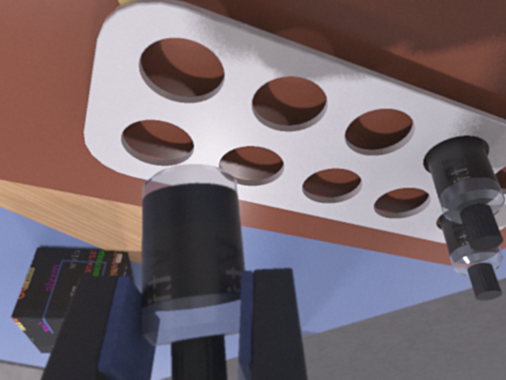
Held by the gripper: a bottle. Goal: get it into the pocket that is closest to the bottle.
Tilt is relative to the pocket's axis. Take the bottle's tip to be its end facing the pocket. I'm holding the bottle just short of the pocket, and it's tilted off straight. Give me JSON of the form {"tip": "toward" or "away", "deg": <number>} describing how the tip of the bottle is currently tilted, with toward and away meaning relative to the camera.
{"tip": "toward", "deg": 13}

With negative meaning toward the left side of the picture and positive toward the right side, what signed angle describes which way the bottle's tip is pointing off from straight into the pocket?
-10°

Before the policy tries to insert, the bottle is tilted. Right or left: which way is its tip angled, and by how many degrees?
Left, 10 degrees

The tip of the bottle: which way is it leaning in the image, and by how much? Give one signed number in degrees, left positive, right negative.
10°

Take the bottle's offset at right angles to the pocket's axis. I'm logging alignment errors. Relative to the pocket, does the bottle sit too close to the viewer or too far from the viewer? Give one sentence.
It sits too close to the viewer.

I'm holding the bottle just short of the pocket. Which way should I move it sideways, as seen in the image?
Left.
